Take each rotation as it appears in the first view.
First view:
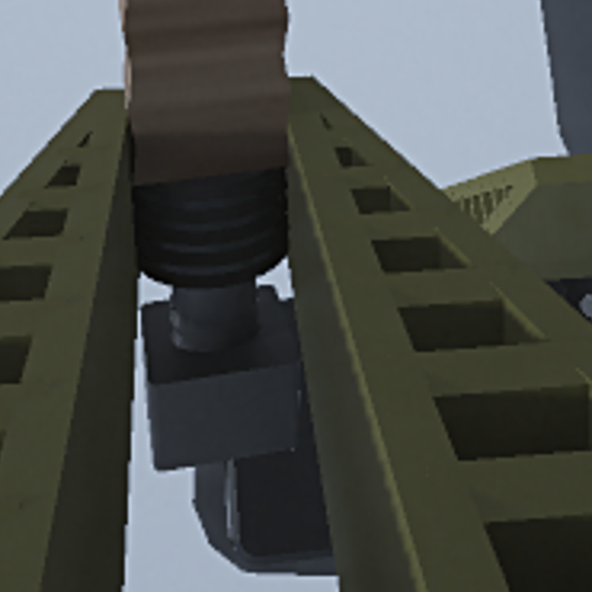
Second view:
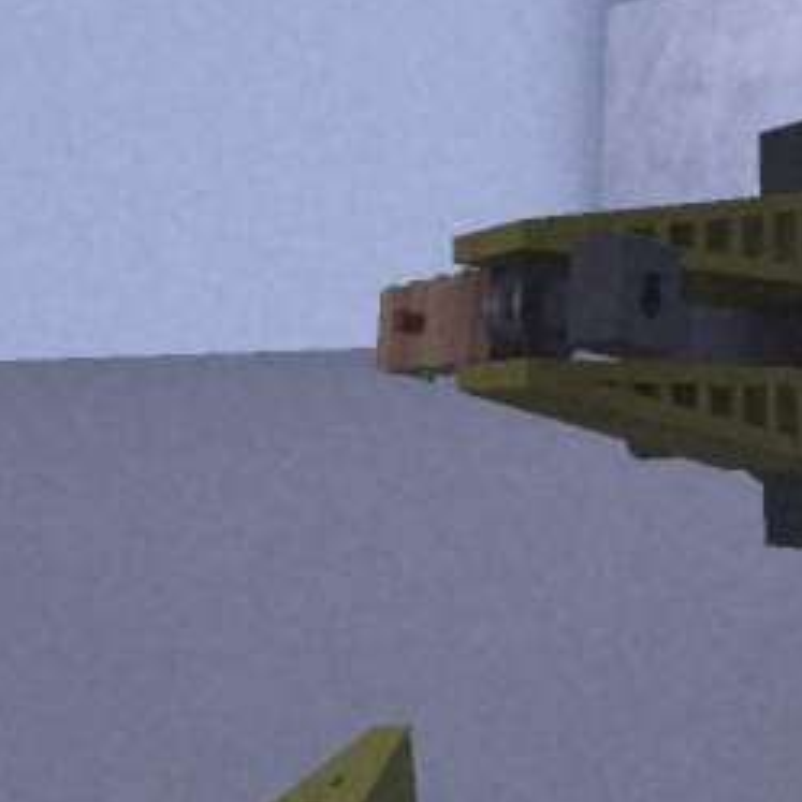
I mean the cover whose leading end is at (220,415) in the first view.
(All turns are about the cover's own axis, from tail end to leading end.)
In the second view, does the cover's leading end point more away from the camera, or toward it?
Toward
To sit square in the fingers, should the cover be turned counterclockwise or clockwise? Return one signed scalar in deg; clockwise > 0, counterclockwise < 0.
+7
